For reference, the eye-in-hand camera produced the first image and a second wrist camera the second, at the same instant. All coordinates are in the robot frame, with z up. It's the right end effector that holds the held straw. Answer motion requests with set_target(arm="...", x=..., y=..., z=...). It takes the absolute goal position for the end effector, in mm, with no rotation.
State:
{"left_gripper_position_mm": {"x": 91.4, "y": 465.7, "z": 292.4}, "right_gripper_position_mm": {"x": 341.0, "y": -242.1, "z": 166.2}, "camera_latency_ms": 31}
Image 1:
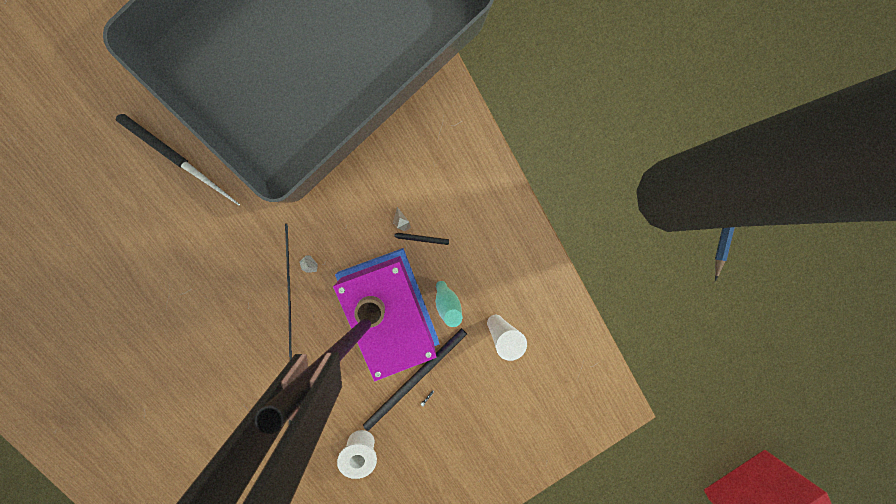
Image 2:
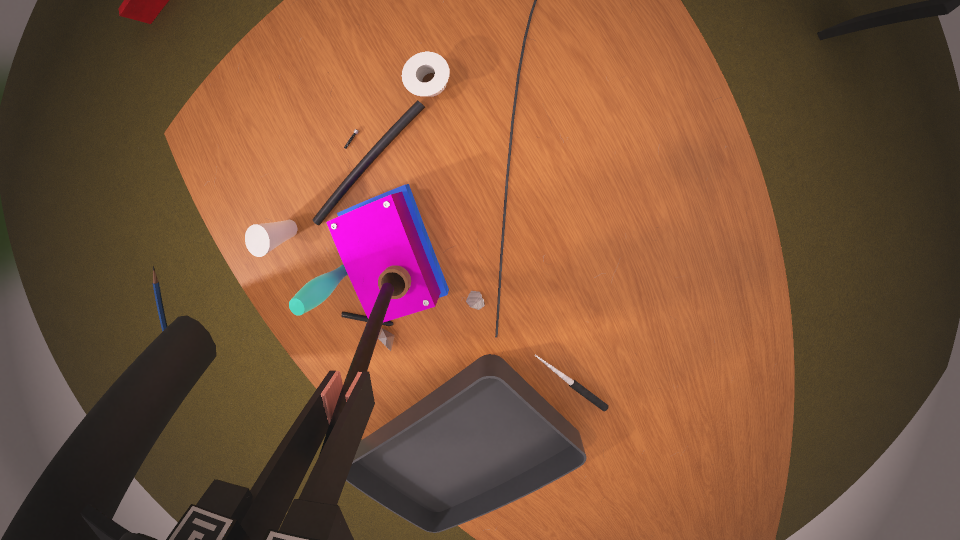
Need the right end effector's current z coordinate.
166.2 mm
